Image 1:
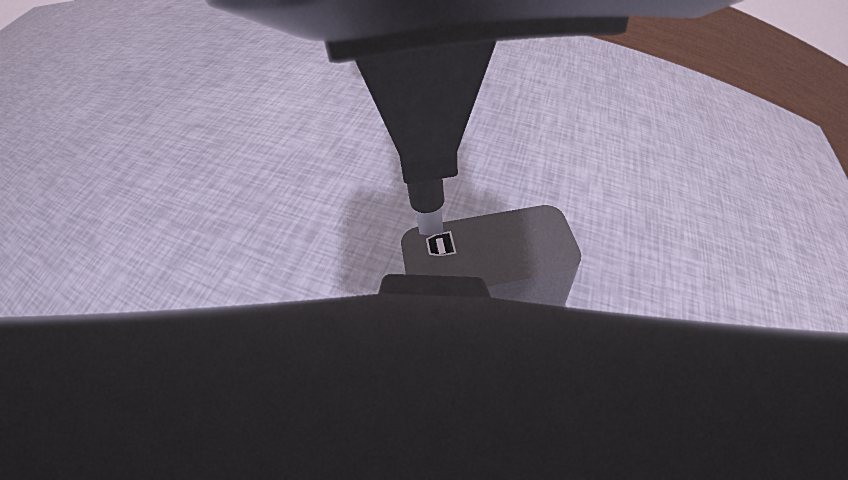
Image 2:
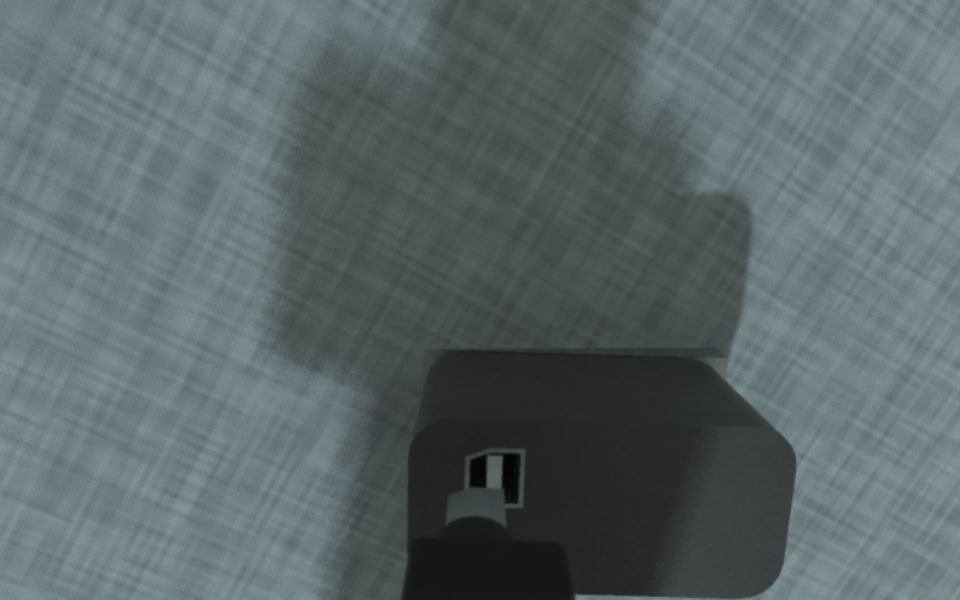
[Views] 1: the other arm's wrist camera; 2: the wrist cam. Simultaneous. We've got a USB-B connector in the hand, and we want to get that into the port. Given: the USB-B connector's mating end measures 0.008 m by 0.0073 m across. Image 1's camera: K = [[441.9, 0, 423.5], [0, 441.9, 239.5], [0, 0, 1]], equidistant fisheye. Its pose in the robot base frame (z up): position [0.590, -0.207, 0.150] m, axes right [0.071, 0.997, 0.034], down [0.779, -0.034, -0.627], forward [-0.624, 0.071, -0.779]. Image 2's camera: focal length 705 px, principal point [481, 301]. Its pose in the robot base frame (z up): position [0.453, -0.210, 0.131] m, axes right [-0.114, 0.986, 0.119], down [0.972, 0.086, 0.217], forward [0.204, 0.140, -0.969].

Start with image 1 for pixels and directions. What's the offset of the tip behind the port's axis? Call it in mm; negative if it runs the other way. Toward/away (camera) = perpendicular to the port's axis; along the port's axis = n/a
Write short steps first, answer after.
Image 1: tip at [430, 226], port at [440, 244]
Image 2: tip at [475, 514], port at [494, 478]
Let g be the gap along the axis, d the offset away from image 1's camera, and s the offset to the right in image 1
s ≈ -2.7 mm
In image 1 it looks 6.0 mm out along the axis: 0.6 g + 0.8 d + 0.01 s = 6.0
In image 2 it looks 4.7 mm out along the axis: 0.45 g - 0.88 d + 0.14 s = 4.7
Solving: g = 10.5 mm, d = -0.4 mm
Answer: -0.4

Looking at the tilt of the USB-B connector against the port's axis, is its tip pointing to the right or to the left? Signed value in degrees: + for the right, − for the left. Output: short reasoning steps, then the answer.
Tip at [430, 226]
10 mm back along its center line: [427, 203]
If it were straight, that would be at [427, 204]
The difference has a component of 0.2 px to the left
At about 3.38 px/mm, that's 0.2 / 3.38 = 0.1 mm
Its tail end leans asin(0.1 / 10) = 1° that way, so its tip points to the right
Answer: 1

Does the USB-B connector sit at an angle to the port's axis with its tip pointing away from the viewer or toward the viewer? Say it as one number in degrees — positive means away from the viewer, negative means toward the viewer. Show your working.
If it were straight, the USB-B connector would be seen about 40° from end-on
It's seen about 42° from end-on
Its tail end leans 42 - 40 = 2° away from the viewer, so its tip points toward the viewer
Answer: -2
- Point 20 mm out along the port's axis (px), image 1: [436, 203]
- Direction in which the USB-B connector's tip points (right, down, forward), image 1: [0.09, 0.64, 0.76]
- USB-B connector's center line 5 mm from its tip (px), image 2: [474, 533]
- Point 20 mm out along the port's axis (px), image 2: [497, 553]
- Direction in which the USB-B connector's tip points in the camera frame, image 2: [0.00, -0.18, 0.98]
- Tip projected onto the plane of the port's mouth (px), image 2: [475, 478]
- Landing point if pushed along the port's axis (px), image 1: [432, 246]
